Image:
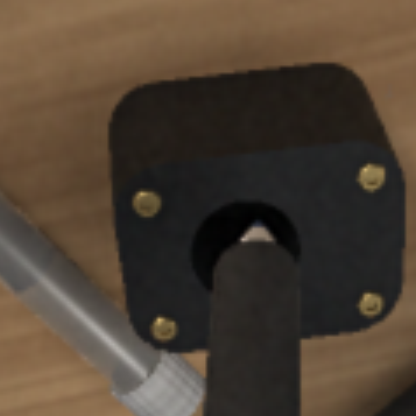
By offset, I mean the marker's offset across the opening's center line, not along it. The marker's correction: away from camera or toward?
Away from the camera.
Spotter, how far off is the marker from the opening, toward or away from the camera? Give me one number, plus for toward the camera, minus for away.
+9.0 mm
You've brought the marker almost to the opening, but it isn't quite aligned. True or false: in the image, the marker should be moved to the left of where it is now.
True
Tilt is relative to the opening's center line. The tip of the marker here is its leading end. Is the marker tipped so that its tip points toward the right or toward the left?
Its tip points toward the right.
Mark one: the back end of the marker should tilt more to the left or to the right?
right
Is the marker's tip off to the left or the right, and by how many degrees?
The right, 8°
